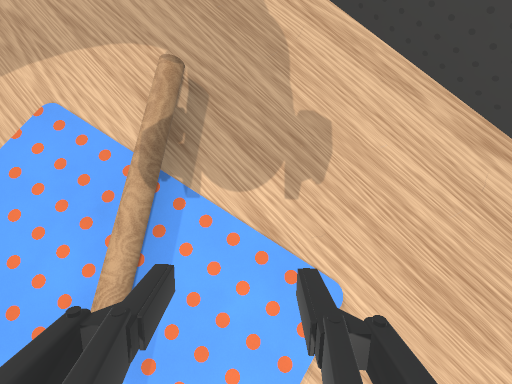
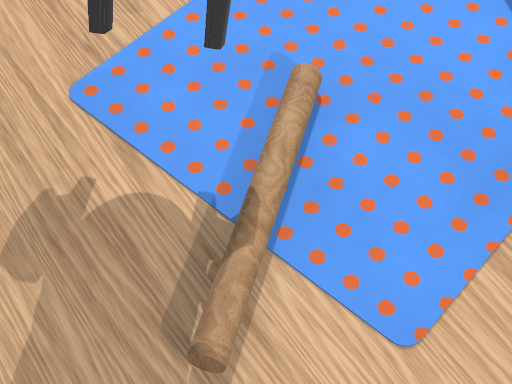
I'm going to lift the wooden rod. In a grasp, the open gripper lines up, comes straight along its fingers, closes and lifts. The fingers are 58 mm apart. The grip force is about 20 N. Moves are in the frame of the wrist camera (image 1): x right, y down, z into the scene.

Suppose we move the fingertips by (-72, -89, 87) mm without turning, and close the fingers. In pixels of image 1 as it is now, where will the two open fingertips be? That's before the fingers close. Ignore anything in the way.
(112, 130) and (187, 131)

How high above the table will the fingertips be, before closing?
6 mm

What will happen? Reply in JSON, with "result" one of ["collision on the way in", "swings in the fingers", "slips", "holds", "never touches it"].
{"result": "holds"}

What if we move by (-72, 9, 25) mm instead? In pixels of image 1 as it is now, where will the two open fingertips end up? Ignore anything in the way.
(58, 281) and (161, 284)

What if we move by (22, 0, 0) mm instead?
(220, 277) and (342, 281)

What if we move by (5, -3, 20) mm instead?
(193, 261) and (300, 264)
